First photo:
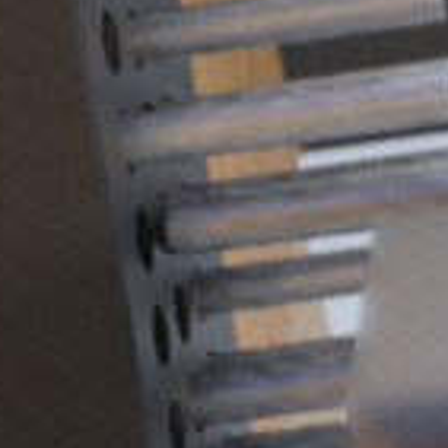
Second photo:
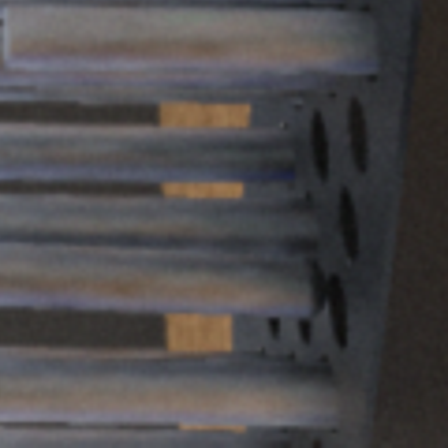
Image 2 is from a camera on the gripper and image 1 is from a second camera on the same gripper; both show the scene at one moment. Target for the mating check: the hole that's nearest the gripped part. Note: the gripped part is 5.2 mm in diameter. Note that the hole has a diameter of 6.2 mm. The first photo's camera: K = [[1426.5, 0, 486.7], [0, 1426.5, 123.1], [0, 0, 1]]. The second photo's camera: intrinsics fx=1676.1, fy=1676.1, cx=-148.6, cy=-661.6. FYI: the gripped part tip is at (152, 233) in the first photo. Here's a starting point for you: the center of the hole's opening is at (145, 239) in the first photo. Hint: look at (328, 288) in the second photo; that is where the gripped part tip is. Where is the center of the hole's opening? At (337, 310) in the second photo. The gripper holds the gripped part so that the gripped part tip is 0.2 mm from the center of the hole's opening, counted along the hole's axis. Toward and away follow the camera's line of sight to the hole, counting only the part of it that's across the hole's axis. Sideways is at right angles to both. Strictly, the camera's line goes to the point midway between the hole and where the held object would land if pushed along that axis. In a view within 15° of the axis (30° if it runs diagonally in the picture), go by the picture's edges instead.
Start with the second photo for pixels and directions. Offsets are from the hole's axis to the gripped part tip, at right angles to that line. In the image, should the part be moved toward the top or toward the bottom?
Bottom
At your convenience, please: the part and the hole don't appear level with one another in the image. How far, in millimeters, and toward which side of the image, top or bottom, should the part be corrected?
Toward the bottom, 2 mm
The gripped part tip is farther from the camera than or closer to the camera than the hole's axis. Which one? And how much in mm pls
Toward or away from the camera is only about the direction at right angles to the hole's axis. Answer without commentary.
2 mm farther
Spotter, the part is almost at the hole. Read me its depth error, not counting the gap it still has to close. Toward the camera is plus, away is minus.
-2 mm
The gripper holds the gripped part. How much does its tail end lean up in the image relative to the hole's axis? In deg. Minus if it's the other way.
+1
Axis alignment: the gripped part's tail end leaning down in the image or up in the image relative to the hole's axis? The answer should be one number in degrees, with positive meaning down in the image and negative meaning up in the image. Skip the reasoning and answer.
-1
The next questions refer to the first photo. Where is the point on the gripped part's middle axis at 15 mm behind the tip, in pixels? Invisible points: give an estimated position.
(302, 213)
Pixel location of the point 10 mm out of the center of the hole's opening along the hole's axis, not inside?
(246, 224)
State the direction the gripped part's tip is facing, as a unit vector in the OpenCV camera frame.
[-0.99, 0.13, -0.01]
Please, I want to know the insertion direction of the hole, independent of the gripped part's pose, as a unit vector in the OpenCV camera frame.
[-0.99, 0.14, 0.01]
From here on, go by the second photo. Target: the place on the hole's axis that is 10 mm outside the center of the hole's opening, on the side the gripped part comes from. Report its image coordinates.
(229, 308)
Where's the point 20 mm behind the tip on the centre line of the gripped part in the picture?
(114, 278)
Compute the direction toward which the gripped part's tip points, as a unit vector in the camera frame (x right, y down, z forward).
[1.00, 0.04, -0.01]
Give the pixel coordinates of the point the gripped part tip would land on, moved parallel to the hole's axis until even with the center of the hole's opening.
(329, 288)
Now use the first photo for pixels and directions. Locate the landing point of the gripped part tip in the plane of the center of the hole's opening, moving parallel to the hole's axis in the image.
(151, 233)
